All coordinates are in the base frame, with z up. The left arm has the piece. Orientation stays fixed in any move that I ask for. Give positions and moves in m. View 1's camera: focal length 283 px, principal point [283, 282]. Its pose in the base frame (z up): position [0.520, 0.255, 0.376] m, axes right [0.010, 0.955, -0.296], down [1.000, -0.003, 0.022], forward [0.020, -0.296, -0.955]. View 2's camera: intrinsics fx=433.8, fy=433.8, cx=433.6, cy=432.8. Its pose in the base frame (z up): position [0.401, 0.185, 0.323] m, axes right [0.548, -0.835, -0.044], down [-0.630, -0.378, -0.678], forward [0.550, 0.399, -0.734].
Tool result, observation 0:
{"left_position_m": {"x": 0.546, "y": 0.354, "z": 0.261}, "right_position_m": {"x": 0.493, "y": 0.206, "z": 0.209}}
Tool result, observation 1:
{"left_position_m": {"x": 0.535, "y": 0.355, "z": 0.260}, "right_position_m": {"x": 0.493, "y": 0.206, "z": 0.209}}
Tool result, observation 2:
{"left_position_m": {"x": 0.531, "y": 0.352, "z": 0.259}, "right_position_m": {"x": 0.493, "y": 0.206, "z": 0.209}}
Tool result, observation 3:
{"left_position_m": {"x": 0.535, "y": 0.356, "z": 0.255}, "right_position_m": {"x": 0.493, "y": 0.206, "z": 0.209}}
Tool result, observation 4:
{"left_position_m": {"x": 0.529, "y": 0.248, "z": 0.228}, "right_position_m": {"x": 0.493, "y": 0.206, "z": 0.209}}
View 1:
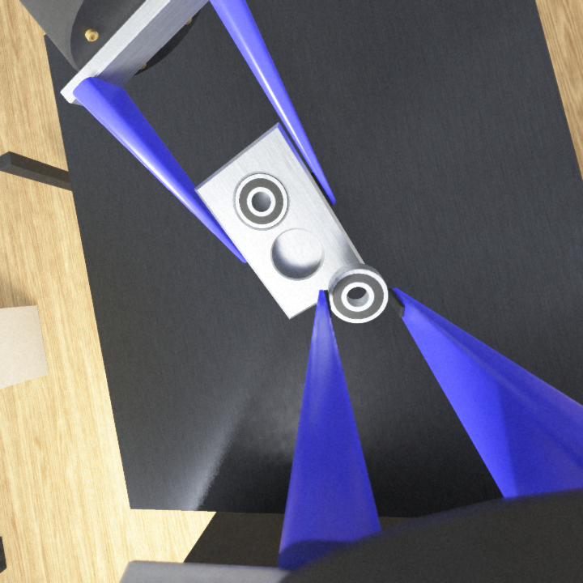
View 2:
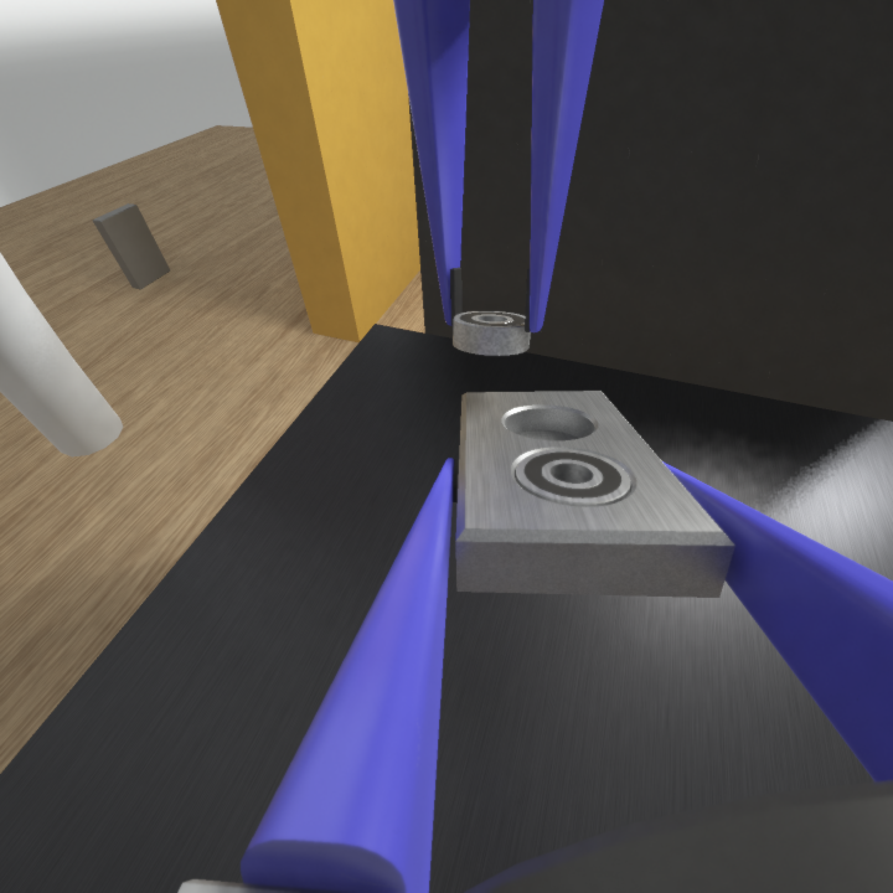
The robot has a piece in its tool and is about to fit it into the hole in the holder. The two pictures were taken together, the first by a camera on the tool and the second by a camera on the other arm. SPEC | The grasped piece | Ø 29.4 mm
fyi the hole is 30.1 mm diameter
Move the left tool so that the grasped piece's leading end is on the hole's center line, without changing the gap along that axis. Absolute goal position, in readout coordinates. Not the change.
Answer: {"x": 0.516, "y": 0.219, "z": 0.240}
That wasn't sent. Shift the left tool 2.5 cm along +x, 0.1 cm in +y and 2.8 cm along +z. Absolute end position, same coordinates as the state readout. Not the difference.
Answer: {"x": 0.554, "y": 0.249, "z": 0.256}
